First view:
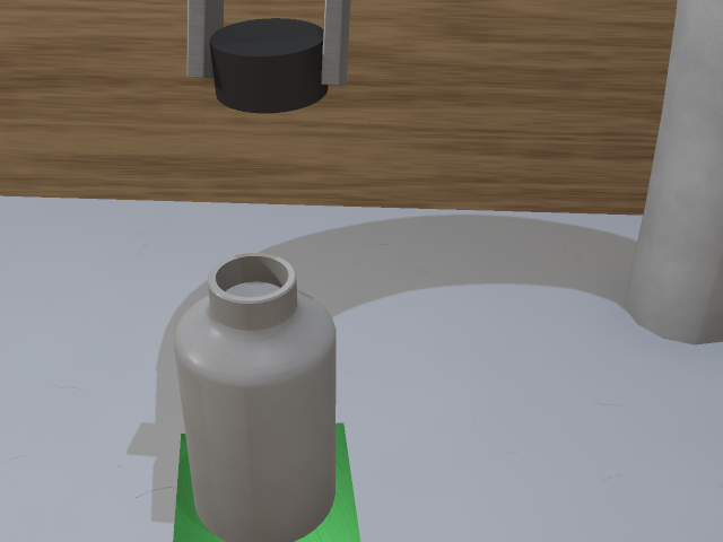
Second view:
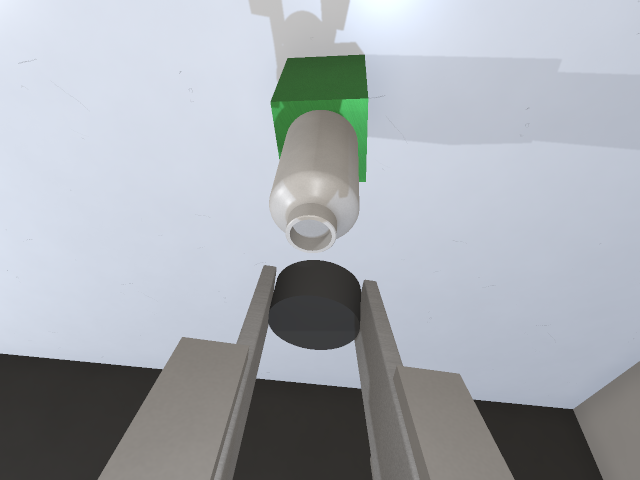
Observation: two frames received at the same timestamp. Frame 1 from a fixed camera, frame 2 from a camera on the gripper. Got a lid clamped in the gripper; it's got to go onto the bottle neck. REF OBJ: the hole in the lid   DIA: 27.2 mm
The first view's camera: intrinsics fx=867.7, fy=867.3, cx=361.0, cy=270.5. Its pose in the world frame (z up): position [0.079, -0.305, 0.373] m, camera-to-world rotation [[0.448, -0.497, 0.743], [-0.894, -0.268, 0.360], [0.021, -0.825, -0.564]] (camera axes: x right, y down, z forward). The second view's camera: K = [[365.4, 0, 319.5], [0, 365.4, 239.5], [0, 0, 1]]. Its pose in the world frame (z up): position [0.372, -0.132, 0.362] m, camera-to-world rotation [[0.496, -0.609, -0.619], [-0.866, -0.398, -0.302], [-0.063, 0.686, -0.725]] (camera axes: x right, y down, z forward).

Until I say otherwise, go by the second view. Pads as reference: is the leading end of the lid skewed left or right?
Right
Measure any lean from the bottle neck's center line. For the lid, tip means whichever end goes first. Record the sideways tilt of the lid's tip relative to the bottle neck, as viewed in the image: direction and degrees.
Right, 2°
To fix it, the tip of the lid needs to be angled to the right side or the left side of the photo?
It needs to be angled to the left side.
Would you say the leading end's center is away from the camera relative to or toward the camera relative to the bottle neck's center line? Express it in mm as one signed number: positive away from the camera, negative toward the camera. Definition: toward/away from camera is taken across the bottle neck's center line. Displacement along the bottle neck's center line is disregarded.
-20.1
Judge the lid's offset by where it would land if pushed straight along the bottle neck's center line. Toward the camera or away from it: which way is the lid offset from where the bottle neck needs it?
Toward
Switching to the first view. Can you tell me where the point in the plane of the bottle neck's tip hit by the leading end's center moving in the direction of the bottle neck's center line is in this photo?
(278, 240)
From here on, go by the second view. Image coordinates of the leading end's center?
(318, 289)
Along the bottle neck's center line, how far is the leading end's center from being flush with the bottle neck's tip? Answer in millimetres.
50.2 mm
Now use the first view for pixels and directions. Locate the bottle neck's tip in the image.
(252, 275)
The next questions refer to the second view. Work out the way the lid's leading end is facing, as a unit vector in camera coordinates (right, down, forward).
[0.10, -0.67, 0.73]
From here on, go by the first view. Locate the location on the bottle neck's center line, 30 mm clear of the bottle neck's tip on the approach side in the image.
(246, 187)
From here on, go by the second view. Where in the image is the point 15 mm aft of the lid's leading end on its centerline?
(313, 322)
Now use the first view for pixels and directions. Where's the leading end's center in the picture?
(272, 91)
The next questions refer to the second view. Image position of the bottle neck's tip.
(310, 235)
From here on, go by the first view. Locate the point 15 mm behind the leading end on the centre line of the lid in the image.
(268, 39)
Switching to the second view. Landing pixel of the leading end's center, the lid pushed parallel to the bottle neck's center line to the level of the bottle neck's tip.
(325, 206)
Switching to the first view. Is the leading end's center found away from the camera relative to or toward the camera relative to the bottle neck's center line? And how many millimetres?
Away, 19.1 mm
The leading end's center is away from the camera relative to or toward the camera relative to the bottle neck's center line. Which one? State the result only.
Away
